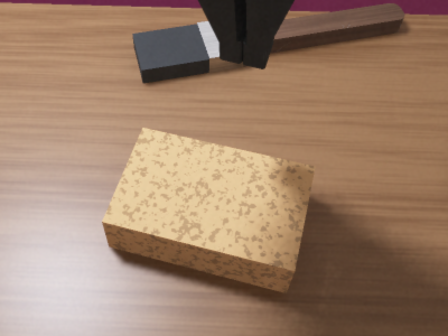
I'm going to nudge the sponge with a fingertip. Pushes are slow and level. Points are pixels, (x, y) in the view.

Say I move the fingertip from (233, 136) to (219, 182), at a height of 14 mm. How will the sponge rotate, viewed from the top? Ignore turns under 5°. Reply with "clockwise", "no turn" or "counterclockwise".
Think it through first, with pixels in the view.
In the view, it goes mostly down.
The center of mass is at (211, 206).
The push's line passes through the center of mass.
Pushing down, through the center of mass, slides it with almost no turn.
Answer: no turn
